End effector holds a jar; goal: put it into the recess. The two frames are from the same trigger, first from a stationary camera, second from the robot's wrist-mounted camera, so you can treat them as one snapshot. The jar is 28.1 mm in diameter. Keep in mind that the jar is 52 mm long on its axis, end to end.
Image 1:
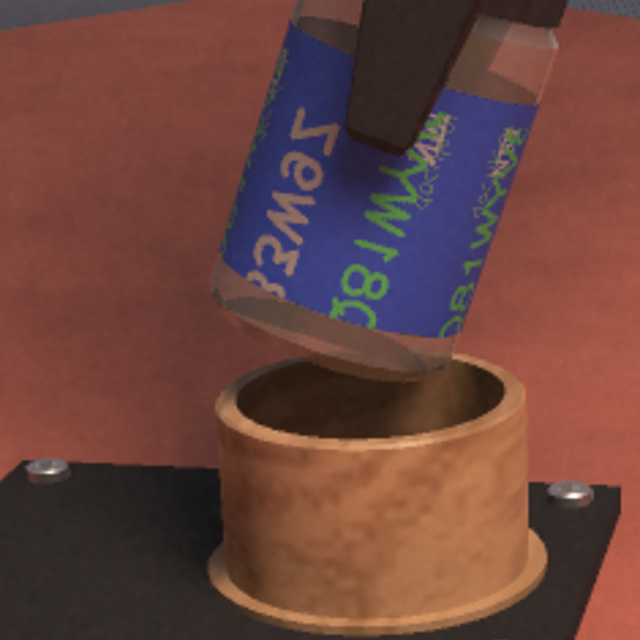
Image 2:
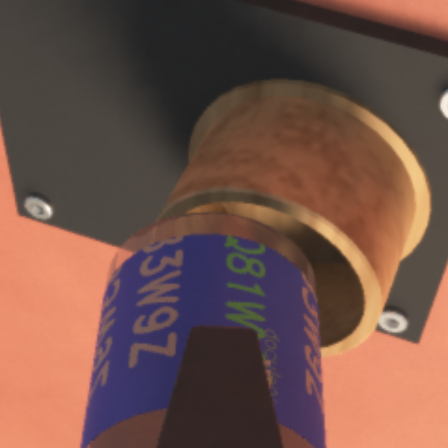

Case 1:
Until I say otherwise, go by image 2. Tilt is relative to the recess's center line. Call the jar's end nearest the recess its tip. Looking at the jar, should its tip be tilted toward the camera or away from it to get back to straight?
toward

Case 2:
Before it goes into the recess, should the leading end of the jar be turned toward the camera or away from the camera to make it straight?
toward

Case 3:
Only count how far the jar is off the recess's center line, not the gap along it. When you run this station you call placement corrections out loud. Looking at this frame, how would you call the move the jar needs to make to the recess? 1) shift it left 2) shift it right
2

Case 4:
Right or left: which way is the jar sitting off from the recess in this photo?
left

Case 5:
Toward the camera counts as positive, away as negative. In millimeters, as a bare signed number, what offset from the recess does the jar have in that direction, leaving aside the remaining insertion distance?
1.8
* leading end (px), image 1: (324, 338)
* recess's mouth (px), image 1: (370, 393)
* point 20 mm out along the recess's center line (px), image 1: (362, 216)
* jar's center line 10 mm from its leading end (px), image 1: (352, 254)
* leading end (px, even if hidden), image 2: (211, 282)
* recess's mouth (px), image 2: (262, 281)
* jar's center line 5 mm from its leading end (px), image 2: (210, 308)
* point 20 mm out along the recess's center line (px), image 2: (210, 393)
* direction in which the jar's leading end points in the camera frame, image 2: [0.01, -0.74, 0.67]
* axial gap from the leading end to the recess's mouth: 5.2 mm
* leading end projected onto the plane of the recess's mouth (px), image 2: (225, 255)
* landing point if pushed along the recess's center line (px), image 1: (327, 383)
